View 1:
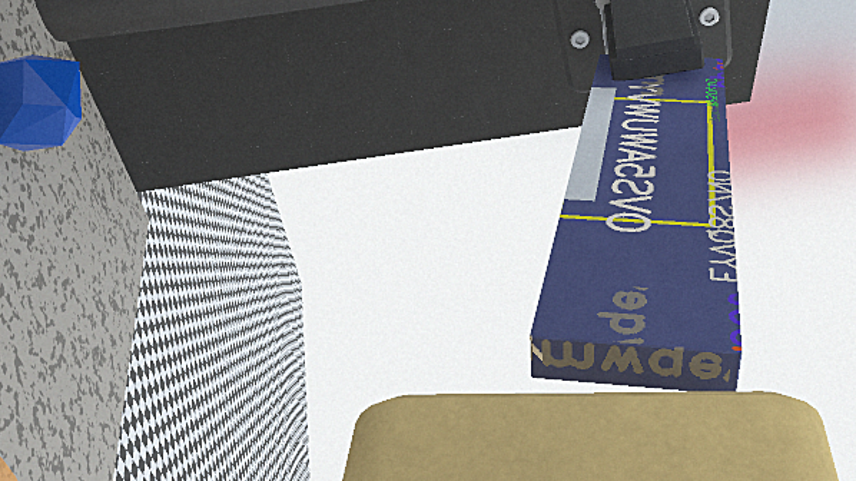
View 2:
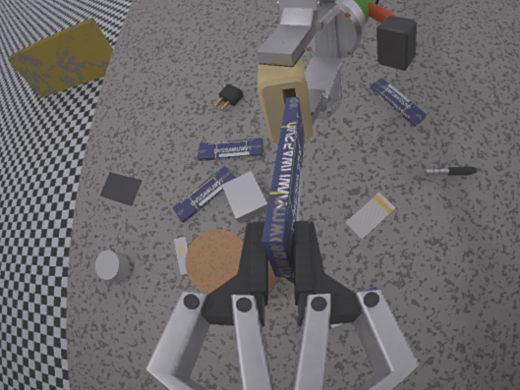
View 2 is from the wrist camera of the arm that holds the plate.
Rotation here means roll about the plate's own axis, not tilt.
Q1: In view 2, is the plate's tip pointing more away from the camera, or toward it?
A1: away
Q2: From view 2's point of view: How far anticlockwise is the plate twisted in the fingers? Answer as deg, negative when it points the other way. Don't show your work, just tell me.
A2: 9
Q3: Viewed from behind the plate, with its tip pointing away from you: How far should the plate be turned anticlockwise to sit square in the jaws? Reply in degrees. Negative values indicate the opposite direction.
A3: -9
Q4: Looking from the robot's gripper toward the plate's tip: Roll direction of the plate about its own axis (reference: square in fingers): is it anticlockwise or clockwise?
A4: anticlockwise
